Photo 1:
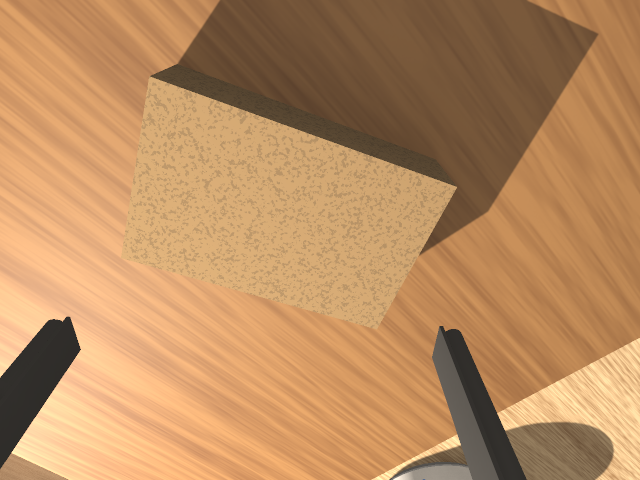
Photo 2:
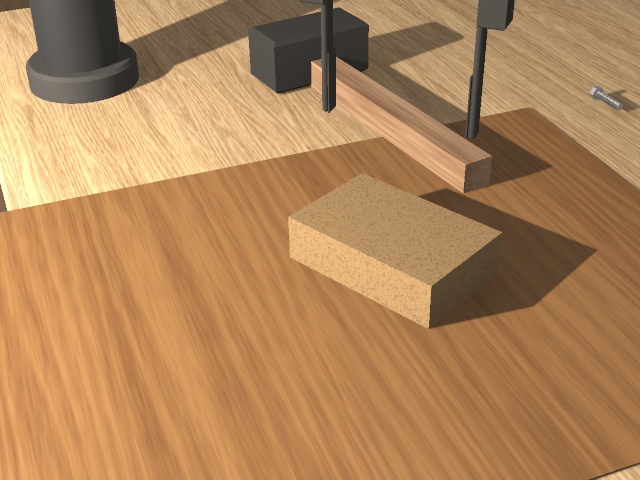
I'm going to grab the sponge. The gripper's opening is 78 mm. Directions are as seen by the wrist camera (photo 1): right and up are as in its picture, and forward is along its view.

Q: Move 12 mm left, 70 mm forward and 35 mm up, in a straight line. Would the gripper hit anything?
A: Yes

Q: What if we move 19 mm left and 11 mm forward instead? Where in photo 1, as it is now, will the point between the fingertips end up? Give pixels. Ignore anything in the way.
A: [184, 327]
